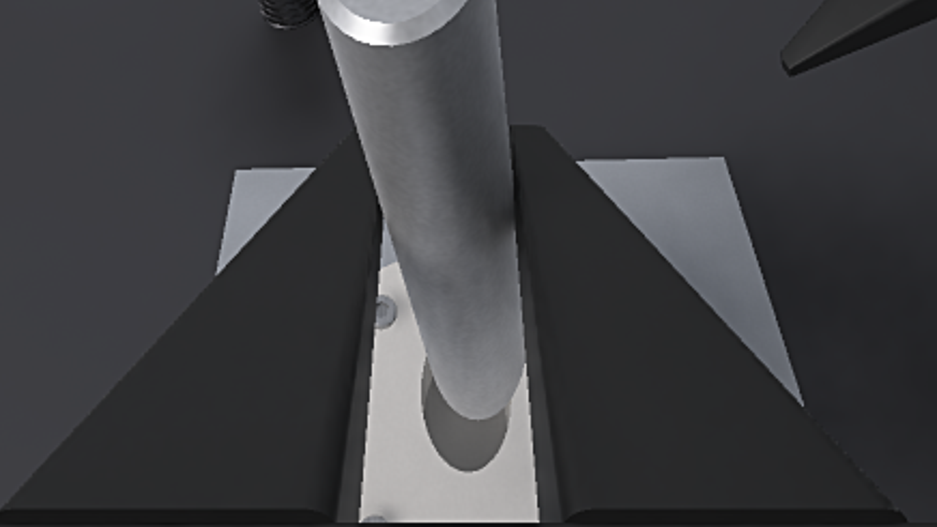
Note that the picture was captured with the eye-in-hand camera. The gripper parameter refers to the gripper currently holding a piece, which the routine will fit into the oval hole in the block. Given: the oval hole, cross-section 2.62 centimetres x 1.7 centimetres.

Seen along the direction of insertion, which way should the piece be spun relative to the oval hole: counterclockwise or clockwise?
It should be spun counterclockwise.
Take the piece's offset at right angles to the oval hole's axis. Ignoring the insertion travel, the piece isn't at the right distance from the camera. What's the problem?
It's too close to the camera.
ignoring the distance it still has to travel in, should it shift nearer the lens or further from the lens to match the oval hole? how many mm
further from the lens, 4 mm
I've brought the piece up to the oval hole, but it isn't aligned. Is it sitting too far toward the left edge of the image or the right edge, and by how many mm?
The right edge, 2 mm
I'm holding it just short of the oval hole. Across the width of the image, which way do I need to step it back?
To the left.
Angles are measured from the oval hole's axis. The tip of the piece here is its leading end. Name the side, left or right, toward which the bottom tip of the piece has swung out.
right
